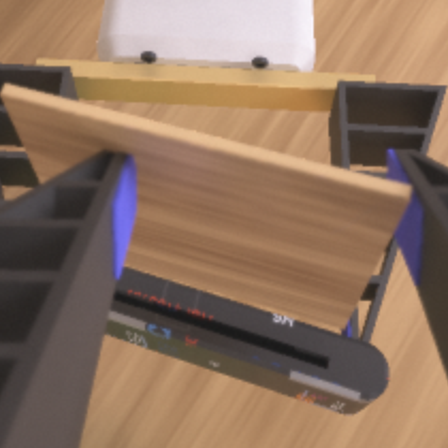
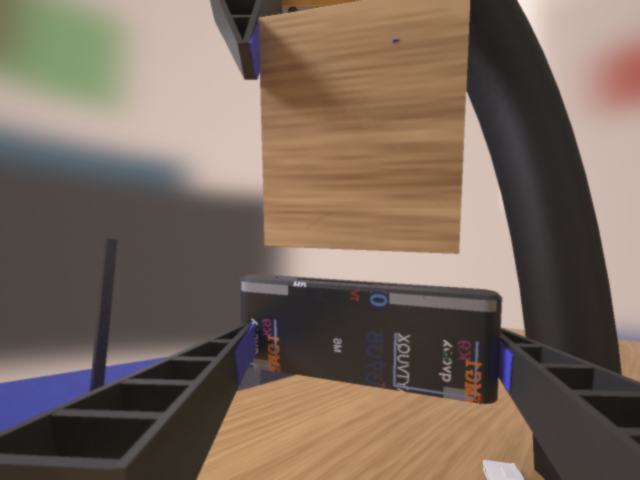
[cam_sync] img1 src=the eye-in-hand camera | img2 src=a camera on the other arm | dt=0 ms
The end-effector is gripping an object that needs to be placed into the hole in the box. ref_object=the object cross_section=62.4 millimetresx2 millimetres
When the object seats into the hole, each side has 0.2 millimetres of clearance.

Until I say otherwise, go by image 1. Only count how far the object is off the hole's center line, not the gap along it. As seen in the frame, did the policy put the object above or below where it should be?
Above
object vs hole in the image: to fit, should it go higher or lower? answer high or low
low
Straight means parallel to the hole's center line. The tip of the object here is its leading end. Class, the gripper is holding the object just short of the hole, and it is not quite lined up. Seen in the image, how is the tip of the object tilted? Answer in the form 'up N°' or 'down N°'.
down 3°
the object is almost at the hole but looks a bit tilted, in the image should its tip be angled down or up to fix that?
its tip should be angled up.
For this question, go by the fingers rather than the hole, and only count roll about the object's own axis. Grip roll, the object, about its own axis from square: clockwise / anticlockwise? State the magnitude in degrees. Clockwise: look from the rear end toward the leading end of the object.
14° clockwise
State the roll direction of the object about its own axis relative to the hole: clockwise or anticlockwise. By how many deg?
1° anticlockwise
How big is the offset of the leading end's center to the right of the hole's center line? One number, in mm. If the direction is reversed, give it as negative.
2.8
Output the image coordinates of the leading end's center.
(203, 283)
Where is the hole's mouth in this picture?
(193, 319)
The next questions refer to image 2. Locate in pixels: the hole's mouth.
(361, 283)
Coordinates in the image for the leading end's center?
(354, 249)
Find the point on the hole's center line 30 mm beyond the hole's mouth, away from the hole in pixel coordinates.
(362, 193)
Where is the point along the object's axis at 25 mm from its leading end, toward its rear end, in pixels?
(355, 169)
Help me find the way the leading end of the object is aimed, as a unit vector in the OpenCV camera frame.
[0.01, 0.99, 0.13]
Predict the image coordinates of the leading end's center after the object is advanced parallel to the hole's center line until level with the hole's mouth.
(354, 286)
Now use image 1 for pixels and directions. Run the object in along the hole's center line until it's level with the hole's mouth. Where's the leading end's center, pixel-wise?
(205, 295)
